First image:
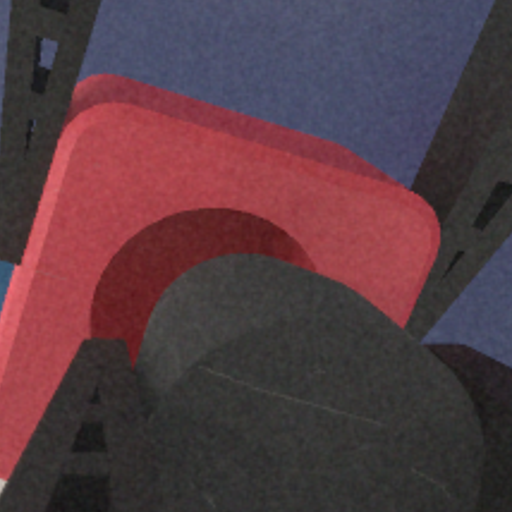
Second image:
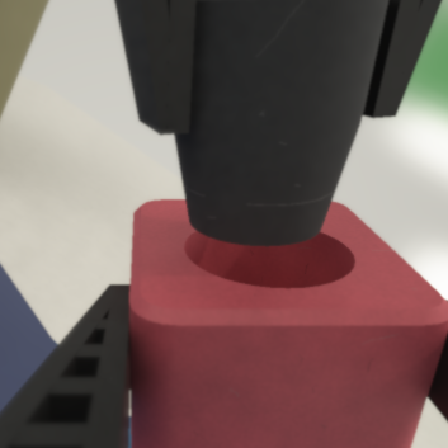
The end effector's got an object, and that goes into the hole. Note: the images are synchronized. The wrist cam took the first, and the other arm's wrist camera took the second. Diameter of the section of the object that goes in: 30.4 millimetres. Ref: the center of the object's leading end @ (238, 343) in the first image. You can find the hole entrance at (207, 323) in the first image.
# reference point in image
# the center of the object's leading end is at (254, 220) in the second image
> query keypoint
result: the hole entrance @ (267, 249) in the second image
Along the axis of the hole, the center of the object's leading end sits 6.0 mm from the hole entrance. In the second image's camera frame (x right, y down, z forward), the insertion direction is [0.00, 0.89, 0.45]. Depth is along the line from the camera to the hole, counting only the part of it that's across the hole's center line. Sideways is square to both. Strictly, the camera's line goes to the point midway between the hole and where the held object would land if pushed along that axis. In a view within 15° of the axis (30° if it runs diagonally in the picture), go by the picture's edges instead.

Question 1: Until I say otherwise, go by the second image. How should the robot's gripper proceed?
Move the object 2.9 mm to the right and 1.2 mm away from the viewer. Then push it straight in.
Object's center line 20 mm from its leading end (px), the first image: (271, 410)
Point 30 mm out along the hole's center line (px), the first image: (244, 422)
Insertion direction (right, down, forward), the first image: [0.02, -0.34, 0.94]
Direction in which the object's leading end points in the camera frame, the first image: [0.00, -0.34, 0.94]
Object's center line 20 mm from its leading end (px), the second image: (263, 106)
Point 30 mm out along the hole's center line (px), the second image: (287, 80)
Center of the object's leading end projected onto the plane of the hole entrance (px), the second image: (250, 250)
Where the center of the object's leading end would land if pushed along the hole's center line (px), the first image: (231, 326)

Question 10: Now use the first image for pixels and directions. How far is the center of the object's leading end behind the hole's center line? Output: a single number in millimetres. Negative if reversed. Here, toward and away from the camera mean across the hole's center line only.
+1.7

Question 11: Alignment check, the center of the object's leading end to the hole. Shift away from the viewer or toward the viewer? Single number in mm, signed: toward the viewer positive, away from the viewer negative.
+1.7
